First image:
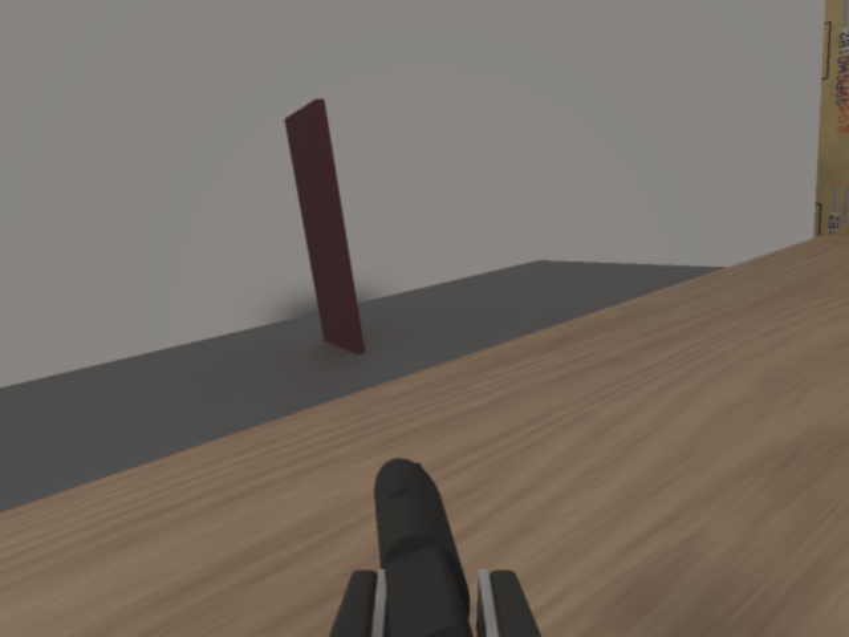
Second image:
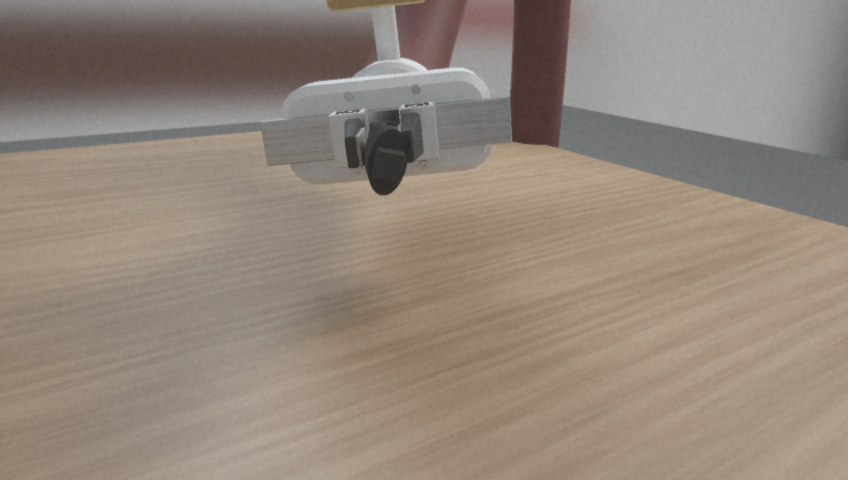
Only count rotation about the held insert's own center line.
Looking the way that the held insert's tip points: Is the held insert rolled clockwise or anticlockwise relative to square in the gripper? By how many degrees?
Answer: Anticlockwise, 18 degrees
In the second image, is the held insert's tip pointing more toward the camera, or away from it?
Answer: Toward
